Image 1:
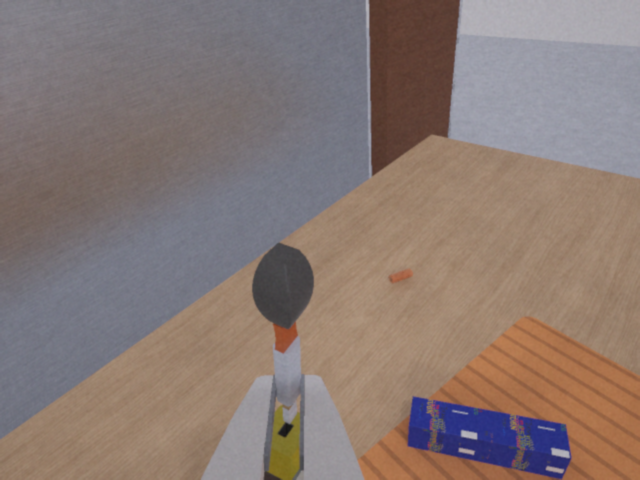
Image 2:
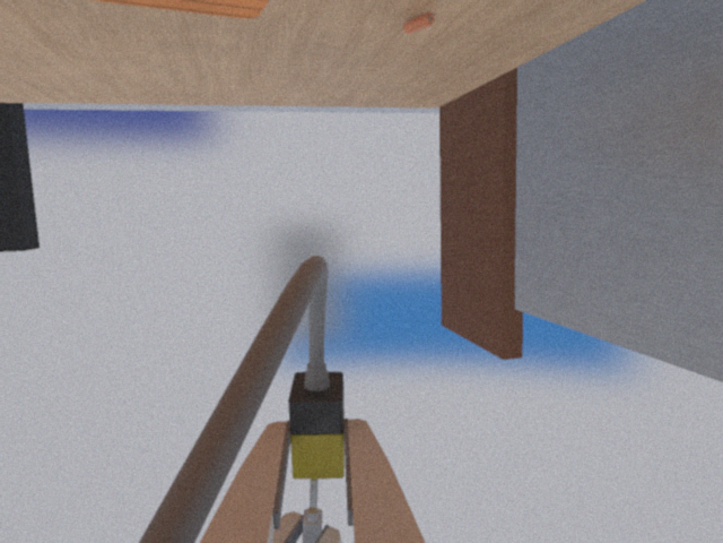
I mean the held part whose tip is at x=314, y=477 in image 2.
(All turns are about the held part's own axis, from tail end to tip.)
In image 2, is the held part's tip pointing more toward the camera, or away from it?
toward
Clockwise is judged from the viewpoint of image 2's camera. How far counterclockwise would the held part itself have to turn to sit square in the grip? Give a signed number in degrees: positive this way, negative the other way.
-31
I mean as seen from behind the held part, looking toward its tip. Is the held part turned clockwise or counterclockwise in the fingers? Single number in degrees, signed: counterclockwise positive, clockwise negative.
-31
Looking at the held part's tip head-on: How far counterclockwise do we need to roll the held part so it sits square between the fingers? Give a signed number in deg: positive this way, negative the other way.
-31
